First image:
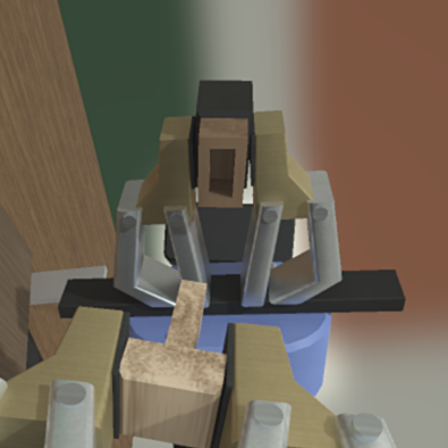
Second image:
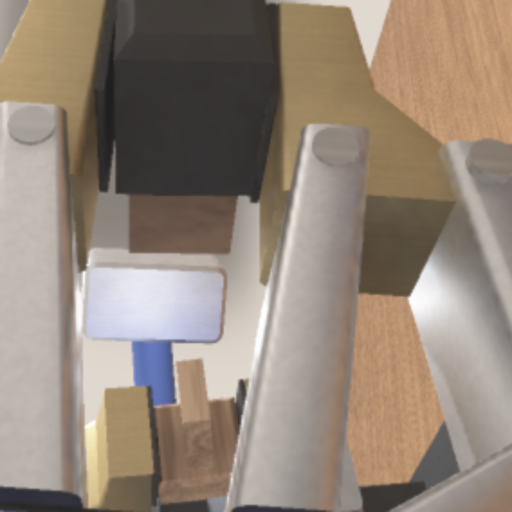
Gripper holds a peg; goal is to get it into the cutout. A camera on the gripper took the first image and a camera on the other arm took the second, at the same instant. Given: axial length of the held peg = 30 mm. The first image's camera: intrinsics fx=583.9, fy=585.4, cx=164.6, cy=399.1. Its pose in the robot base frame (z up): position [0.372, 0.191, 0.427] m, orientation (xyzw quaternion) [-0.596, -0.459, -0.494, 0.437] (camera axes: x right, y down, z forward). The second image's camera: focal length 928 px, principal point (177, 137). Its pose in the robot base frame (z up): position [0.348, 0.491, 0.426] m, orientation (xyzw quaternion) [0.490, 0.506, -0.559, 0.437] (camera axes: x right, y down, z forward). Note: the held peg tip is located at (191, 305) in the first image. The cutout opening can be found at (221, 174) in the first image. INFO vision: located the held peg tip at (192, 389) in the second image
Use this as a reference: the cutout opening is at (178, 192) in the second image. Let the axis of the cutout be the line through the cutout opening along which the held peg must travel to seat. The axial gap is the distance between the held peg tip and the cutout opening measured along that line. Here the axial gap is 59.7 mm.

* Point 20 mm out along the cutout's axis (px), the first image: (219, 212)
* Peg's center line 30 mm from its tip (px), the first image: (166, 414)
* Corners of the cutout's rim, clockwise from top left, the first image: (210, 148), (235, 149), (232, 197), (208, 197)
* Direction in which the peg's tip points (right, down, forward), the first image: [0.18, -0.74, 0.64]
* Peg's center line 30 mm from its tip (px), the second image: (198, 459)
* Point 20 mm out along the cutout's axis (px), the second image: (173, 276)
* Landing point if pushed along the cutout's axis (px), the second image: (215, 182)
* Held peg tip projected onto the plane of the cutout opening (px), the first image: (203, 166)

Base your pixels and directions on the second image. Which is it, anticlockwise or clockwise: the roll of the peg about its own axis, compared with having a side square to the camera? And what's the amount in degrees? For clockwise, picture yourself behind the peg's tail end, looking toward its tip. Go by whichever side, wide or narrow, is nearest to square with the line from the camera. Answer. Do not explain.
Clockwise, 2 degrees

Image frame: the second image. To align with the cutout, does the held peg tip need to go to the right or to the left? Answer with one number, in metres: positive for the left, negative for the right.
+0.0049

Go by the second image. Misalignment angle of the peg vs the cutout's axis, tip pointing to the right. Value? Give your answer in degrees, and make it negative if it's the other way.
-5

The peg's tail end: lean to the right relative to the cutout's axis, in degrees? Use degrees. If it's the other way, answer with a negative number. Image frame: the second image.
+5

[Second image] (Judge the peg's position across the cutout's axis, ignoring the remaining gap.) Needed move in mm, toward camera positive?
2.5 mm

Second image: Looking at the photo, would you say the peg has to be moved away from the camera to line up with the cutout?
No

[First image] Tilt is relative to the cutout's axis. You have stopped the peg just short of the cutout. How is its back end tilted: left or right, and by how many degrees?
Left, 5°

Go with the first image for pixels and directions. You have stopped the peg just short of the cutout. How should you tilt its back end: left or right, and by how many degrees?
Right, 5°
